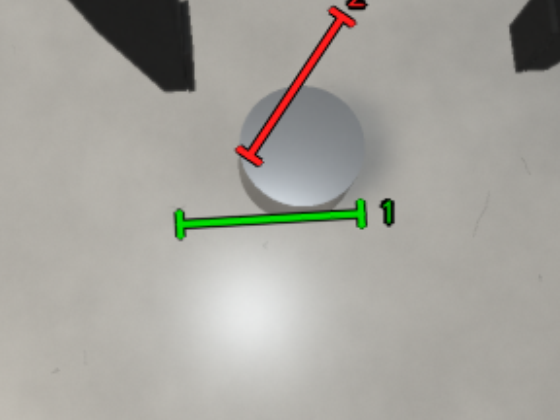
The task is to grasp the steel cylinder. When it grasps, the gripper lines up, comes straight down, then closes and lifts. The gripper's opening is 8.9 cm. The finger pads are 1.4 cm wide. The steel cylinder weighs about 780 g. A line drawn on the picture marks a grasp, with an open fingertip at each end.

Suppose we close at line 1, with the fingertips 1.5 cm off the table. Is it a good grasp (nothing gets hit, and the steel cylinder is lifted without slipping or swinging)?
No.
